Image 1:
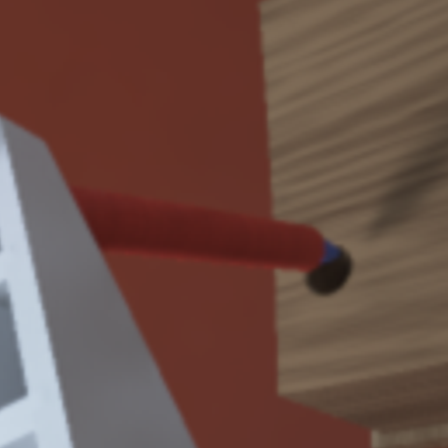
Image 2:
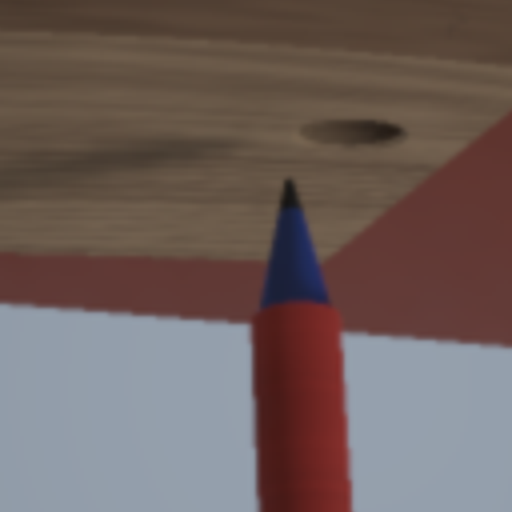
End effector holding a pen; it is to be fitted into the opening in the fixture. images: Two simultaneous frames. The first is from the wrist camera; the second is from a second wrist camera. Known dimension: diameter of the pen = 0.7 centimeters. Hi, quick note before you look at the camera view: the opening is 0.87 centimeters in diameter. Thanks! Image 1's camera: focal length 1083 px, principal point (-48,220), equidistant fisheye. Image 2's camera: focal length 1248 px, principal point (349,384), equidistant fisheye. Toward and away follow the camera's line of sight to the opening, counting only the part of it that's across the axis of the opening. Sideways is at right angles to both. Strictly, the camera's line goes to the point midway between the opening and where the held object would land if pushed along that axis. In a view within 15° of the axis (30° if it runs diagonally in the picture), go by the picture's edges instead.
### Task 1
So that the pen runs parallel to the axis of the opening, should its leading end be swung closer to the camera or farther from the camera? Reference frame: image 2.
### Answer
Closer
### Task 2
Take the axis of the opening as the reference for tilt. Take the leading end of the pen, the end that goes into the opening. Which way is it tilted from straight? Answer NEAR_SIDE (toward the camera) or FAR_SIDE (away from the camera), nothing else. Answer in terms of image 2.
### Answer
FAR_SIDE
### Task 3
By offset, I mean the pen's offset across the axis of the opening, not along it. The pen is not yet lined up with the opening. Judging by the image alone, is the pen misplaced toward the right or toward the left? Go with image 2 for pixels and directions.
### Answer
Toward the left
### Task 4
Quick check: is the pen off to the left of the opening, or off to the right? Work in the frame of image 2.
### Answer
It's off to the left.
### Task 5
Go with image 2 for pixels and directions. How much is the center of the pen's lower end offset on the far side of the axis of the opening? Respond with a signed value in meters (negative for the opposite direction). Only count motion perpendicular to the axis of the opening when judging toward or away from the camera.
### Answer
-0.0011
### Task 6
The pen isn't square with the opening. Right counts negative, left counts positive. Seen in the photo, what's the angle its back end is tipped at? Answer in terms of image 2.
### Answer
-3.1°
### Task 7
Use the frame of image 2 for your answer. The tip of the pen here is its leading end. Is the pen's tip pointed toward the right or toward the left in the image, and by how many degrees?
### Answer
Toward the left, 3.1°
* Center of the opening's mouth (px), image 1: (327,268)
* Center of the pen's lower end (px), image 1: (342,253)
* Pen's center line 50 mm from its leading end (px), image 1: (151,227)
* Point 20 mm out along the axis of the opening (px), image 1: (261,230)
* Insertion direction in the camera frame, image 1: [0.75, 0.32, 0.59]
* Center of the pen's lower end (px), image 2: (289,180)
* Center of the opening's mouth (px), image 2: (349,136)
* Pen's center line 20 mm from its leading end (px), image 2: (300,416)
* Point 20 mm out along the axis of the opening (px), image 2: (349,376)
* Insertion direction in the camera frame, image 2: [0.00, -1.00, 0.09]
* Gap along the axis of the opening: 0.0041 m
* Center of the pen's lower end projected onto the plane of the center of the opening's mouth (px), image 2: (289,132)
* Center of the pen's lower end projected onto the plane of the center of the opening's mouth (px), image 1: (354,260)
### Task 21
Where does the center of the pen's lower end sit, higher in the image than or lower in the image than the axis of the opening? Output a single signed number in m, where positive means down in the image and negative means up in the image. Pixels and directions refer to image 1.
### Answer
-0.0032
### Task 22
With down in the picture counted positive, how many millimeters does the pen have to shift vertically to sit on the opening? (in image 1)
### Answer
3.2 mm
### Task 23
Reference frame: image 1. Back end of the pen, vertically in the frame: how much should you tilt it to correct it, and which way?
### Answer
10.8°, up
